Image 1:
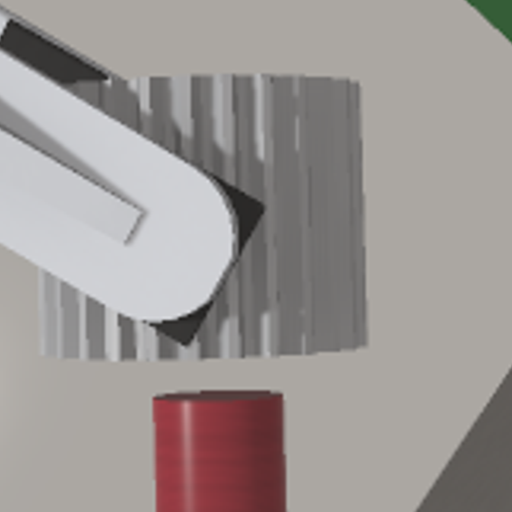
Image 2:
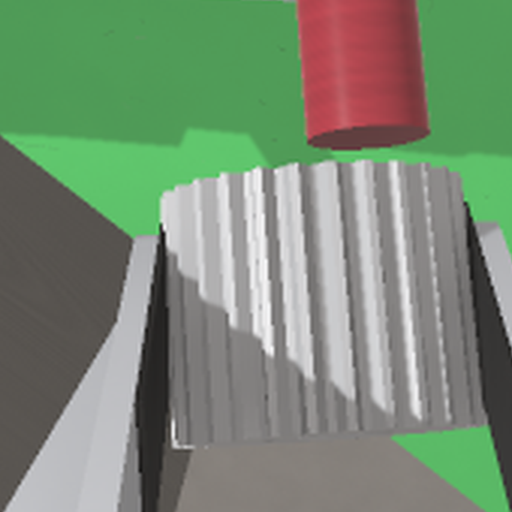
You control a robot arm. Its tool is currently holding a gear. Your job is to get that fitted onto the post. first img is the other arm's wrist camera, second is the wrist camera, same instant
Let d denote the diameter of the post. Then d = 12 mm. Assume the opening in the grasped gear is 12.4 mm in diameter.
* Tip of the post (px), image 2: (368, 137)
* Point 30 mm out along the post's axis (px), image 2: (397, 460)
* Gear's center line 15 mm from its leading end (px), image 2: (323, 348)
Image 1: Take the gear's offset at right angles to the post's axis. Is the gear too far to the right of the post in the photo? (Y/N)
N
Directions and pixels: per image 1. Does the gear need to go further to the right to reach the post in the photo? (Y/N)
Y
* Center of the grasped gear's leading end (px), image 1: (203, 349)
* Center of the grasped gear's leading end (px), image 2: (311, 189)
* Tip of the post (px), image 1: (218, 395)
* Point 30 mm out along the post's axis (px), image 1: (208, 68)
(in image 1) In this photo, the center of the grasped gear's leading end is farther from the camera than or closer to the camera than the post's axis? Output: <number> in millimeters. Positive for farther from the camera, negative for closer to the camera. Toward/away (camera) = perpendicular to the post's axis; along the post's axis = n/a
-5.9
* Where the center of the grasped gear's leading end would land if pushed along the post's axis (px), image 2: (307, 142)
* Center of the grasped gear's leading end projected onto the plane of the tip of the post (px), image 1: (205, 401)
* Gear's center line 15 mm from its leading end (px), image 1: (199, 179)
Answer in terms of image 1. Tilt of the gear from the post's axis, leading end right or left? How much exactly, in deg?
0°
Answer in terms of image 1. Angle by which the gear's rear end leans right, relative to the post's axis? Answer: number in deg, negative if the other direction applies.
0
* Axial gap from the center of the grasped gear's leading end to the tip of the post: 4.6 mm
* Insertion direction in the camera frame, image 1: [0.03, 1.00, -0.01]
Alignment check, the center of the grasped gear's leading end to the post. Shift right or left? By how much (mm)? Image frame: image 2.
6.0 mm right
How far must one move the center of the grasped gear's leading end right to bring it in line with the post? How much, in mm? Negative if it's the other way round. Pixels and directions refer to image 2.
+6.0
